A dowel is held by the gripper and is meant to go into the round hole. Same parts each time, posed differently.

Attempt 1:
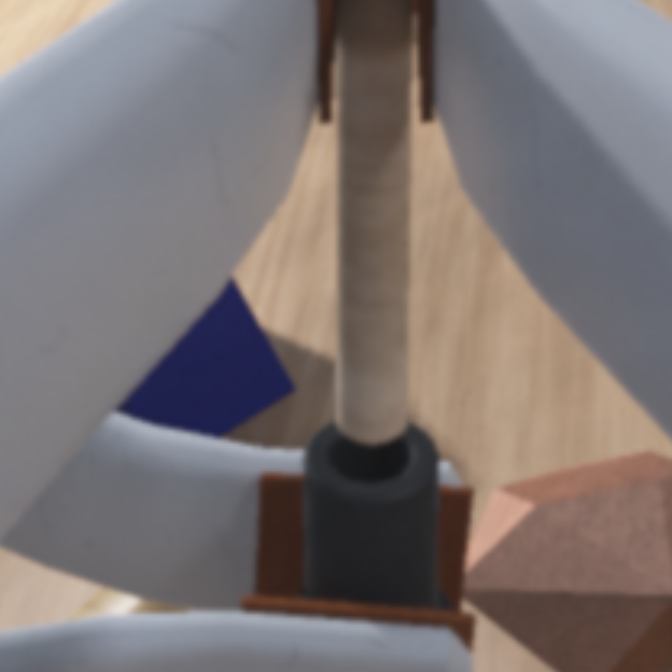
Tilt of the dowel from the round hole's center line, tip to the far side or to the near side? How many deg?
near side, 3°
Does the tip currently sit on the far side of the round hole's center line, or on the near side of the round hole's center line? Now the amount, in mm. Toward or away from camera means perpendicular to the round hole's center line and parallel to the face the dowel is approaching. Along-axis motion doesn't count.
near side, 3.7 mm
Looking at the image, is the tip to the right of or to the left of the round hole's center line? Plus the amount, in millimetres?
right, 0.1 mm
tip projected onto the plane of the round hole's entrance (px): [372, 485]
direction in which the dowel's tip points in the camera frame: [-0.01, 0.93, 0.37]

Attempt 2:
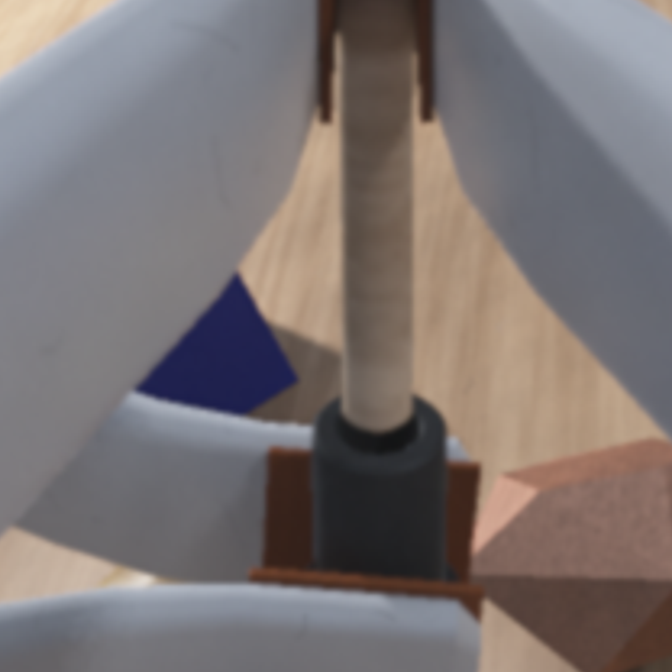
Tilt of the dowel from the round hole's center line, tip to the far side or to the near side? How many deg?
0°
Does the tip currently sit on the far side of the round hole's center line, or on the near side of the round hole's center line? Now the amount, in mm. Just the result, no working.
near side, 2.9 mm
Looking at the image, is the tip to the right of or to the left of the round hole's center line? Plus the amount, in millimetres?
left, 0.1 mm
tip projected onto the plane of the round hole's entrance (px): [377, 450]
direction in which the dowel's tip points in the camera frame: [0.00, 0.91, 0.41]

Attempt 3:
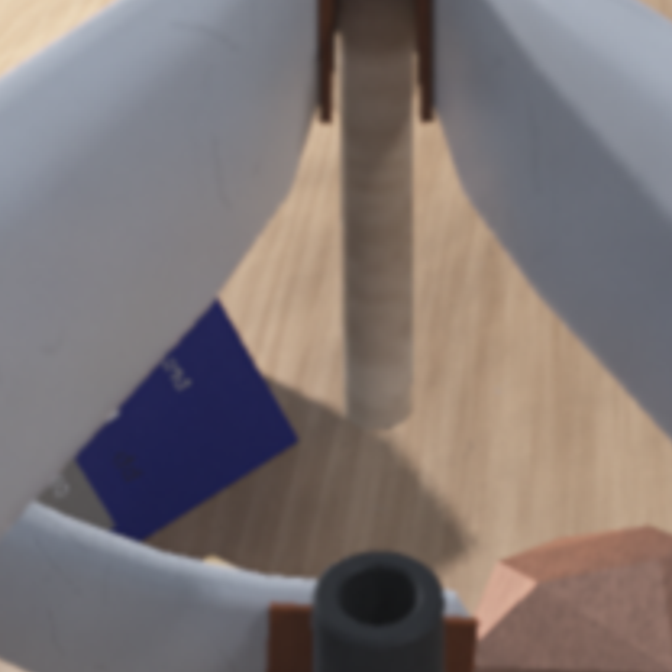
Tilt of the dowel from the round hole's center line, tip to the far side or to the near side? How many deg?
0°
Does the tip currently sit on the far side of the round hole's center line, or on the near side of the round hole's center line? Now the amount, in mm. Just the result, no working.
0.0 mm
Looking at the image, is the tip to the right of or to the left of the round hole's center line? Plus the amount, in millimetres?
0.0 mm
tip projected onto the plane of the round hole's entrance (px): [378, 593]
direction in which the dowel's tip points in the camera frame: [0.00, 0.91, 0.41]

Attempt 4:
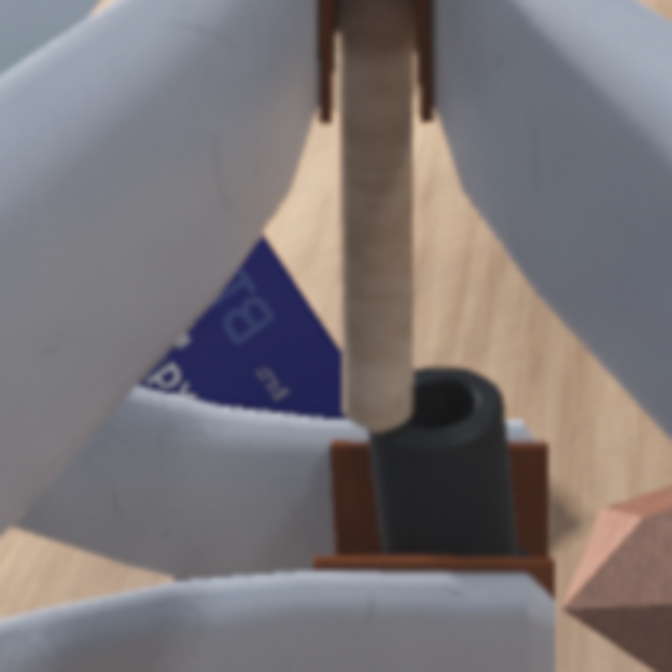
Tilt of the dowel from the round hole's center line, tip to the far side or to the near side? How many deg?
far side, 4°
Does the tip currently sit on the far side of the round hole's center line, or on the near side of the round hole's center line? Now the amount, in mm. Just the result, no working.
near side, 1.2 mm
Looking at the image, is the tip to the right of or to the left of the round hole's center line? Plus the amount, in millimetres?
left, 4.3 mm
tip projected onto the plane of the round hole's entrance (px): [378, 417]
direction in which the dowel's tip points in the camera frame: [0.00, 0.91, 0.41]

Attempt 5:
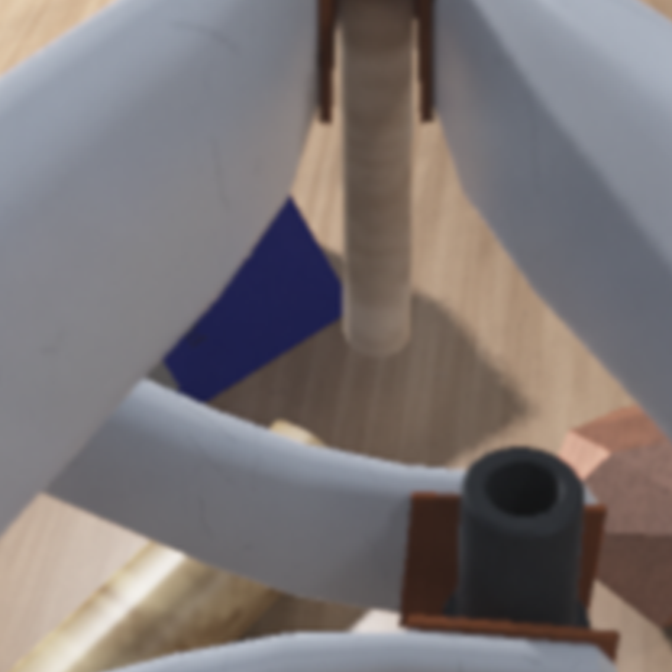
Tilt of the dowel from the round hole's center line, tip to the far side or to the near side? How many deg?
far side, 8°
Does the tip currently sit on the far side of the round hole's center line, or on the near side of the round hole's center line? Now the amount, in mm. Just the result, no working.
near side, 1.3 mm
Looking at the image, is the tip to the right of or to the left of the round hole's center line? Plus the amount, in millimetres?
left, 12.0 mm
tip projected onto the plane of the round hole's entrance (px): [378, 493]
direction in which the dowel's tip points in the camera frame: [0.00, 0.79, 0.61]

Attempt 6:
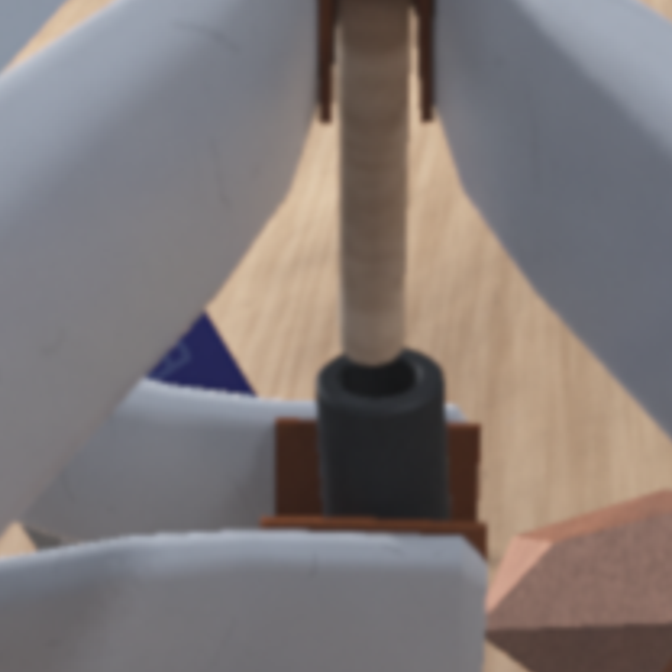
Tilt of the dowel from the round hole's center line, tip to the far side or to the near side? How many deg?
far side, 18°
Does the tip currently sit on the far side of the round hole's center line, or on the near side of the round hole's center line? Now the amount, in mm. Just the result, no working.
near side, 1.3 mm
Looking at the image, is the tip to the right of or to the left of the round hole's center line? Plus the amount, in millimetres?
left, 0.5 mm
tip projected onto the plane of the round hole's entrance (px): [373, 383]
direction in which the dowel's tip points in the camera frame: [-0.01, 0.81, 0.59]

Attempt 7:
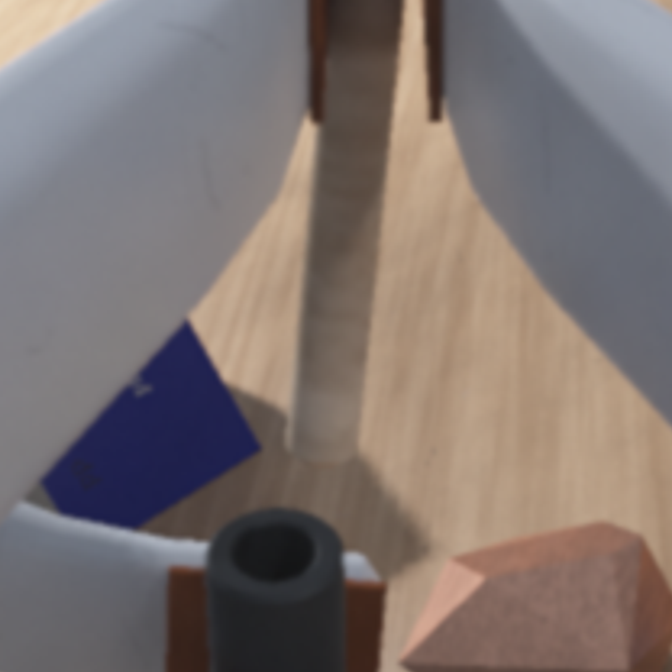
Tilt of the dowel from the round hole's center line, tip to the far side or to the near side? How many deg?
near side, 7°
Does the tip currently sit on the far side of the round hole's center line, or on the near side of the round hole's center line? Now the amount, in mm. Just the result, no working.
near side, 2.6 mm
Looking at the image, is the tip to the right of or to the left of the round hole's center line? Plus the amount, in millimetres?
right, 3.6 mm
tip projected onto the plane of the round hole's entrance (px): [323, 572]
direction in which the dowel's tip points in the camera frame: [-0.10, 0.96, 0.28]

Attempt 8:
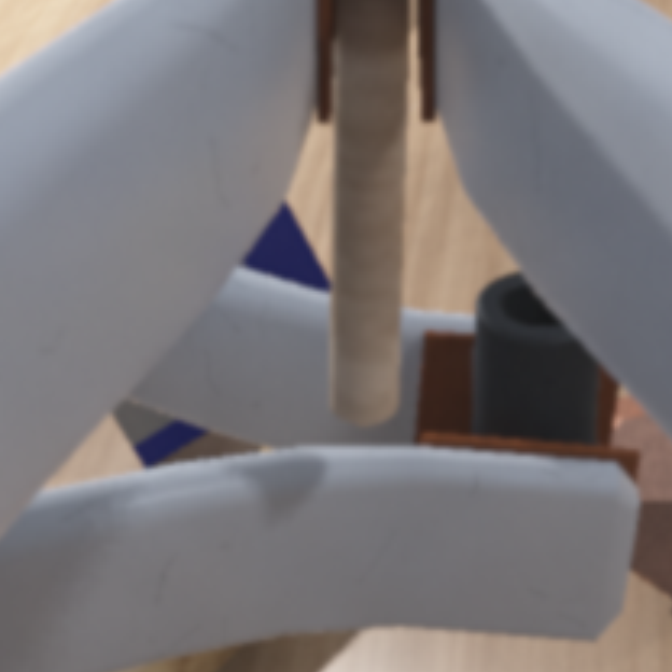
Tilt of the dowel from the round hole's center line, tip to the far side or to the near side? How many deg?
far side, 1°
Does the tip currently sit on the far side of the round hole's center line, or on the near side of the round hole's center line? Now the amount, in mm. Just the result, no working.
near side, 14.6 mm
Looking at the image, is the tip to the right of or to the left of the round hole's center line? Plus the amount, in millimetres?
left, 13.5 mm
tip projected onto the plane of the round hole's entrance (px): [363, 410]
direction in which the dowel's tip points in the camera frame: [-0.02, 0.90, 0.43]
